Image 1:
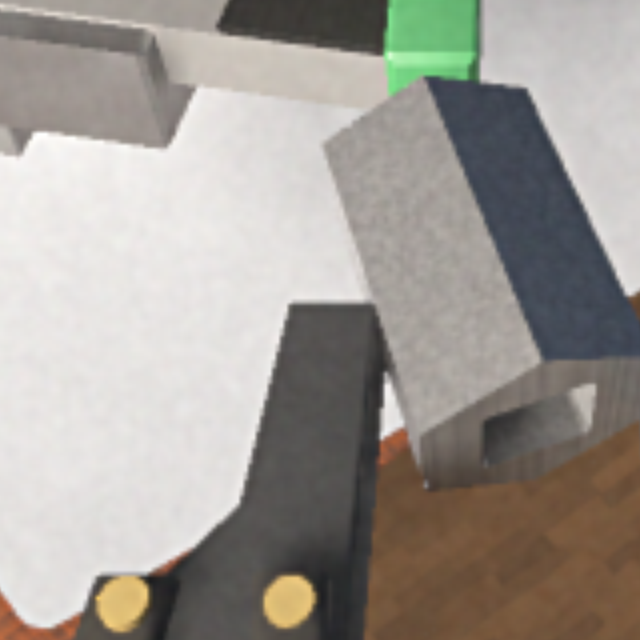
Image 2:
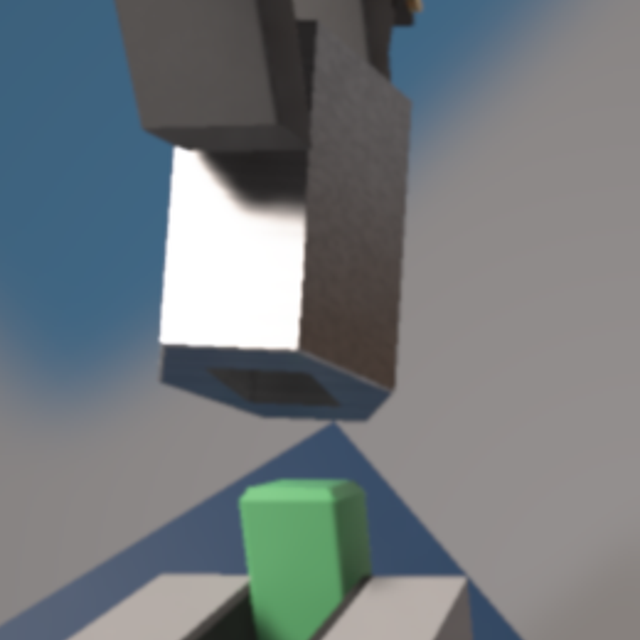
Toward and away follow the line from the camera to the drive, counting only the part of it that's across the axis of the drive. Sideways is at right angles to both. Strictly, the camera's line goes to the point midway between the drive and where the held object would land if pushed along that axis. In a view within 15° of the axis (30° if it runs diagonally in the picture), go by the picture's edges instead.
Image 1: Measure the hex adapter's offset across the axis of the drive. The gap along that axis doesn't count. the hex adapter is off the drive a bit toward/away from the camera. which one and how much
toward, 2 mm
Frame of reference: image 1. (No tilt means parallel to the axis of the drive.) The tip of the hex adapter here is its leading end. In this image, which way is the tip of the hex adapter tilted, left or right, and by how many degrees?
Left, 20 degrees
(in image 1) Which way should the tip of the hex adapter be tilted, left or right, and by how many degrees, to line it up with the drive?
Right, 20 degrees
